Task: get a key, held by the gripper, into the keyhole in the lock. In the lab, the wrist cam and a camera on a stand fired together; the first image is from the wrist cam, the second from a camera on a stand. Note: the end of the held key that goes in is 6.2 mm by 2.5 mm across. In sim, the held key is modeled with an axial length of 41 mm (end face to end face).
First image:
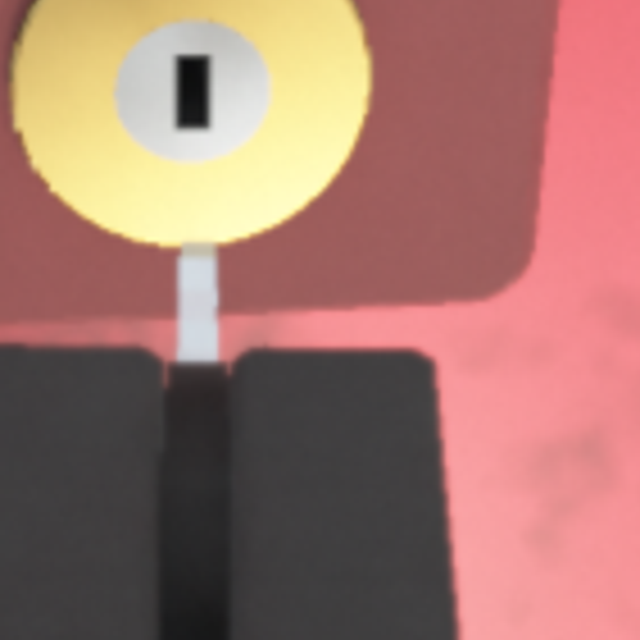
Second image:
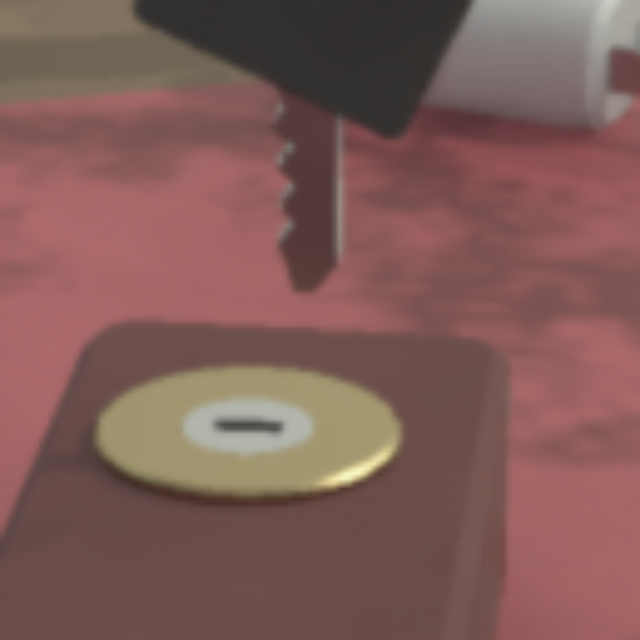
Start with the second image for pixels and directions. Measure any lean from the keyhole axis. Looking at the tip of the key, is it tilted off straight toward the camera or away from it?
Away
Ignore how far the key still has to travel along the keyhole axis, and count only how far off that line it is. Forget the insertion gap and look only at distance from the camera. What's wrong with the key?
Too close to the camera.
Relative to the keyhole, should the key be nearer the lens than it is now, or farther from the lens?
Farther
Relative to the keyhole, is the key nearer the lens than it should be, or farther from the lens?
Nearer
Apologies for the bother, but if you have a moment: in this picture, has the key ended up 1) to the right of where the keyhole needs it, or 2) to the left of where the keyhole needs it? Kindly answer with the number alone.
1
